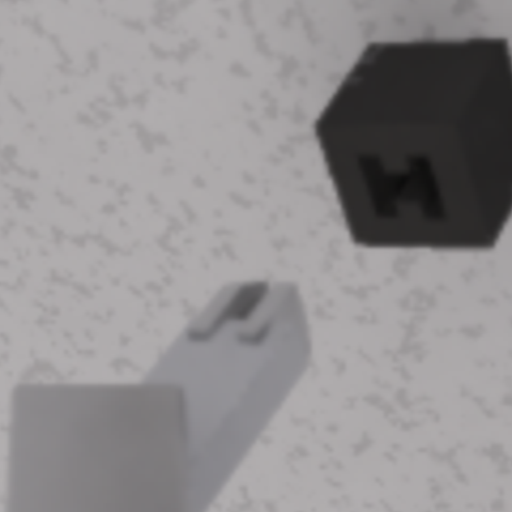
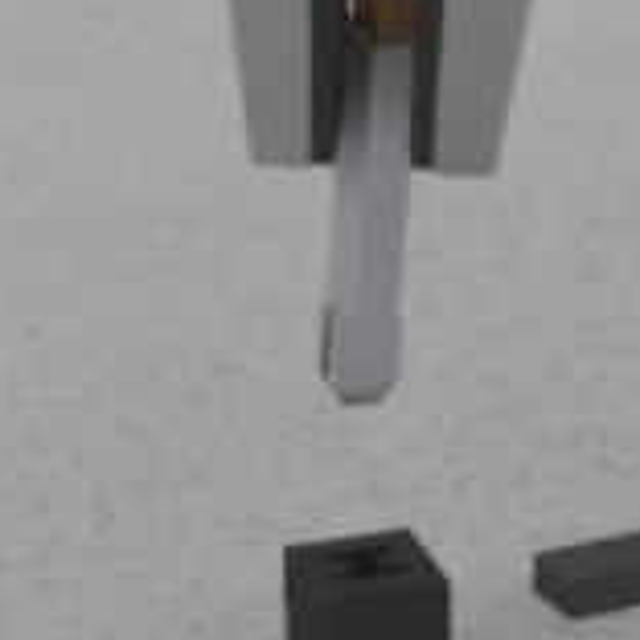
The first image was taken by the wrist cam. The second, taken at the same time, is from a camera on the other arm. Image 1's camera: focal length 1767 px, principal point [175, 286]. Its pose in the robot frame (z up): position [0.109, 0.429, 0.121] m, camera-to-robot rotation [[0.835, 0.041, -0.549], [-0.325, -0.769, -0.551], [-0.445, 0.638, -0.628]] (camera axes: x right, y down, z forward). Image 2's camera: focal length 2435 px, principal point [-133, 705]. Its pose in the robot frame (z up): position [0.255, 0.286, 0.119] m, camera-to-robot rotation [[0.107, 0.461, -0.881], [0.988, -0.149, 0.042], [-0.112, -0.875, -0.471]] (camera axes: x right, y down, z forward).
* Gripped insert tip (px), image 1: [281, 299]
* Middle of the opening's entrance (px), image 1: [402, 187]
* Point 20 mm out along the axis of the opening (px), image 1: [308, 342]
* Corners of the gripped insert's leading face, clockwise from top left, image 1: [255, 279], [295, 281], [307, 319], [267, 317]
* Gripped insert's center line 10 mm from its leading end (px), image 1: [225, 373]
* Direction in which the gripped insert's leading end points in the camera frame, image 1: [0.47, -0.56, 0.68]
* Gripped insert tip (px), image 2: [354, 398]
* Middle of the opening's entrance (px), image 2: [364, 563]
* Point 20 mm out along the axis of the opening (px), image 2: [361, 372]
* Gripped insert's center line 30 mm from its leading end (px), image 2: [378, 88]
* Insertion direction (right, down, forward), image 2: [0.11, 0.87, 0.47]
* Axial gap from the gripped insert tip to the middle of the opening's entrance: 16 mm
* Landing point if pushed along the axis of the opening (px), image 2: [357, 544]
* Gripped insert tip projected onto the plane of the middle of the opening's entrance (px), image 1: [355, 182]
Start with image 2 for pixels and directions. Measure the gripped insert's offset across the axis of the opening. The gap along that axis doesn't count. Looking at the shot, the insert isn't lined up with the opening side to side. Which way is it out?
Left
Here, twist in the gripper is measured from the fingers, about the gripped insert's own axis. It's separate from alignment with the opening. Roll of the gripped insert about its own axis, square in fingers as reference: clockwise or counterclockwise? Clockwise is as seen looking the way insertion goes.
Counterclockwise
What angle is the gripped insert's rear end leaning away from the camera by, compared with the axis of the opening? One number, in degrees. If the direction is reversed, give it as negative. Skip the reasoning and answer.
1
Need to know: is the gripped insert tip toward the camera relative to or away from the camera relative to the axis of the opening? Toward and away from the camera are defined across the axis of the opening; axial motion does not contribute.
Away
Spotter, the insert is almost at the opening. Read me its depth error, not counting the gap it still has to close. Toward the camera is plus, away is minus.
-4 mm
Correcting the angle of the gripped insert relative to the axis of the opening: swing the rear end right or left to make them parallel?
Left
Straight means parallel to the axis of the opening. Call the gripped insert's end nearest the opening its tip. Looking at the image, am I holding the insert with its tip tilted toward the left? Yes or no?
Yes
